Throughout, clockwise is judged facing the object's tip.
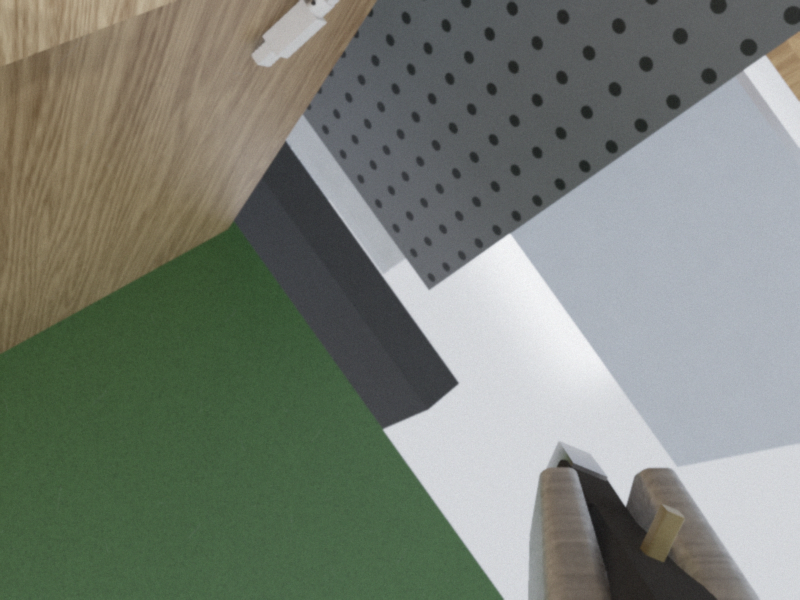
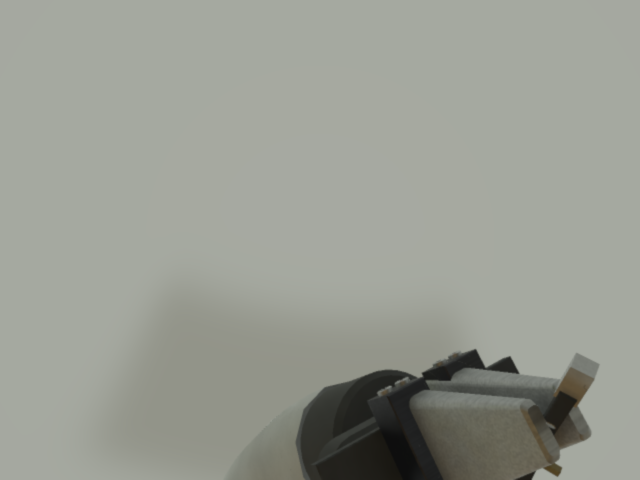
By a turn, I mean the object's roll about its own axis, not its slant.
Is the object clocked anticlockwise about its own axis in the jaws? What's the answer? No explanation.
yes
